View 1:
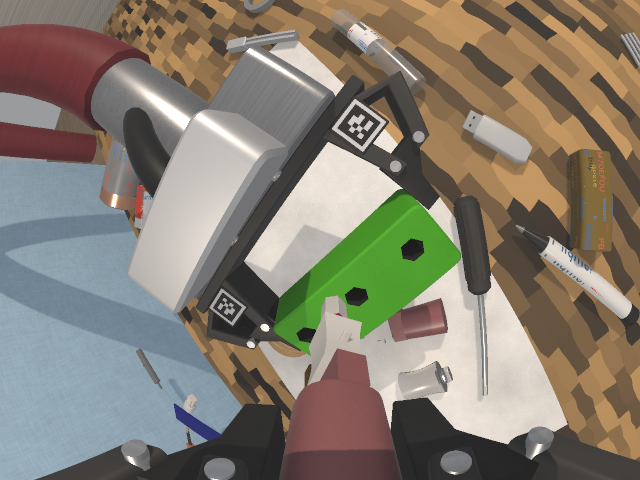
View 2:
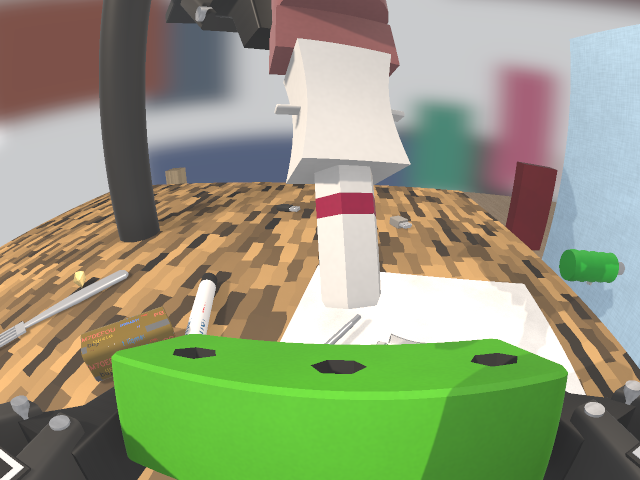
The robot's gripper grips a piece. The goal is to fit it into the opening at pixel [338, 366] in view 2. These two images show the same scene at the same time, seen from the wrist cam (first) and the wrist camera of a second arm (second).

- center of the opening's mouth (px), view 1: (356, 296)
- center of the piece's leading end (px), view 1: (333, 304)
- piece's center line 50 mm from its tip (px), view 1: (336, 417)
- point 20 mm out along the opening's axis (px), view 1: (362, 329)
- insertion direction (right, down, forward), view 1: [0.00, -0.42, 0.91]
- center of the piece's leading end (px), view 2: (352, 304)
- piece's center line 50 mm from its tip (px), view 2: (328, 17)
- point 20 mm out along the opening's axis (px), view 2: (339, 257)
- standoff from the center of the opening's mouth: 12.5 mm
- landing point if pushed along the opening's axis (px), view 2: (351, 388)
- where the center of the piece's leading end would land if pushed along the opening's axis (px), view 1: (332, 285)

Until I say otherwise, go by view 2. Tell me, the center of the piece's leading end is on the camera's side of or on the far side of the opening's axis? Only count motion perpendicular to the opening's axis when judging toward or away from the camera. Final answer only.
camera's side

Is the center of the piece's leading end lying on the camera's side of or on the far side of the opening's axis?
camera's side

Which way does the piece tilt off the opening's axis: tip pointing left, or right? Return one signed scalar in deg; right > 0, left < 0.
3

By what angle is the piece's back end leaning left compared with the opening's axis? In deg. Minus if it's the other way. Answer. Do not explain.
3

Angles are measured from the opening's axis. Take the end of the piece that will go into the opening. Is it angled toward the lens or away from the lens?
Away from the lens

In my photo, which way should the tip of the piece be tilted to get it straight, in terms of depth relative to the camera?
Toward the camera

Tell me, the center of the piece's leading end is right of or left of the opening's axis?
right

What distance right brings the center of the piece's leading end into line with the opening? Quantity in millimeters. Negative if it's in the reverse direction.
-2.1

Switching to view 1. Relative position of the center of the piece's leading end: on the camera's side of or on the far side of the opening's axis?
camera's side

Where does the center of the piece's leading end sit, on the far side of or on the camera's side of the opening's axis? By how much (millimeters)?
camera's side, 7.3 mm
